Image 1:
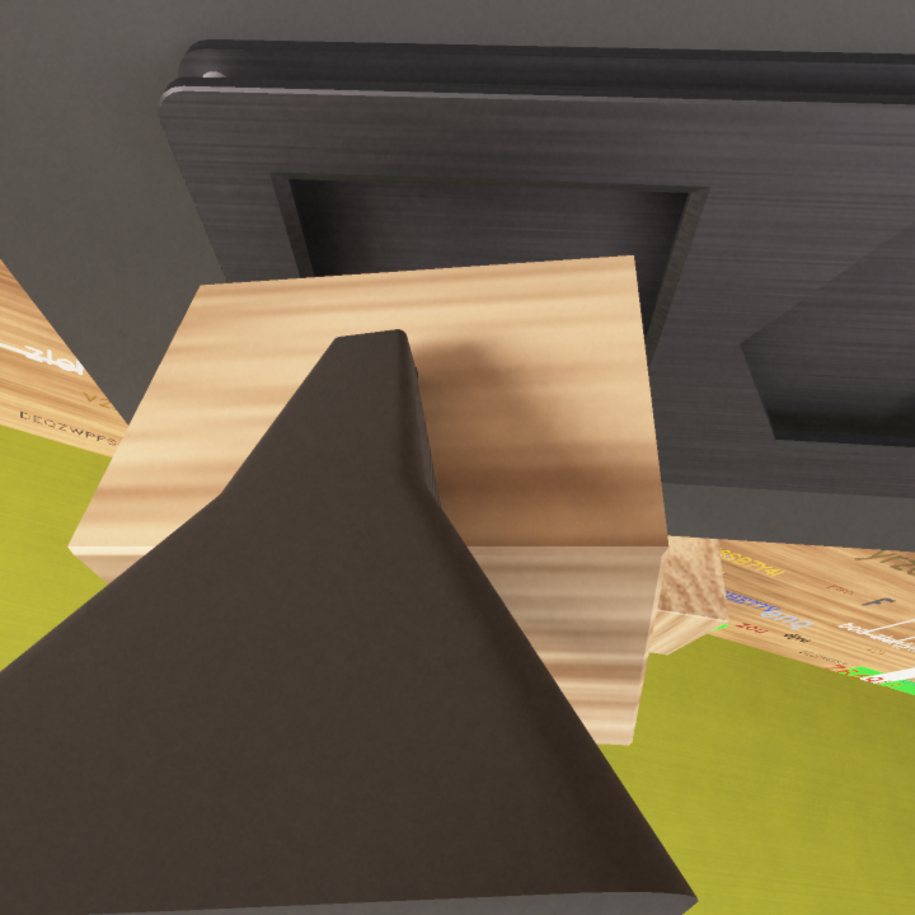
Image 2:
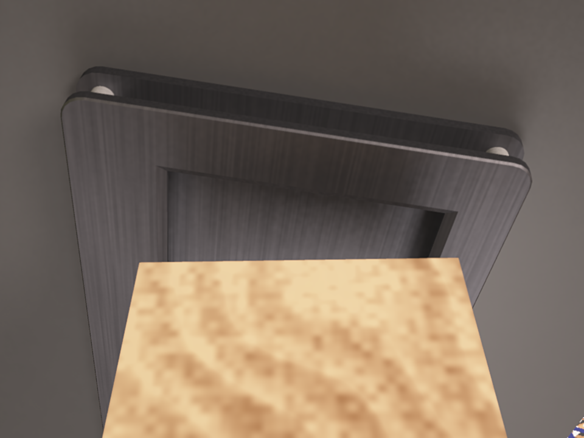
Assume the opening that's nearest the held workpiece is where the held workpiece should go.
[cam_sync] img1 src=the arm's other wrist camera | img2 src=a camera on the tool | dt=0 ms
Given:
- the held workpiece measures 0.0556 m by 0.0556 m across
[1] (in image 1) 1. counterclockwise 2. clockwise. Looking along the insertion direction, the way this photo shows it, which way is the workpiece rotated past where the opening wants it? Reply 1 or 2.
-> 1

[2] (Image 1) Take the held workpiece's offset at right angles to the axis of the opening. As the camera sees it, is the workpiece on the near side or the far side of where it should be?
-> the near side

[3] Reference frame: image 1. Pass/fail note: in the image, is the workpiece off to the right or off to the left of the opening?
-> Off to the left

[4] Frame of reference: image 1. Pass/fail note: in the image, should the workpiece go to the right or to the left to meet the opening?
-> To the right

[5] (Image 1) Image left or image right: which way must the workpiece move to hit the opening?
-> Image right

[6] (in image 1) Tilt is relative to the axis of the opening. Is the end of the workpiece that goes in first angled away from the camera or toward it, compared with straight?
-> away

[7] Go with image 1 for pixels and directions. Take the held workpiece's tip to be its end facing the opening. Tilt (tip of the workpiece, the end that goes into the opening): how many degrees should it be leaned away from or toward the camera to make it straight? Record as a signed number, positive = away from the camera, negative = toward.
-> -6°
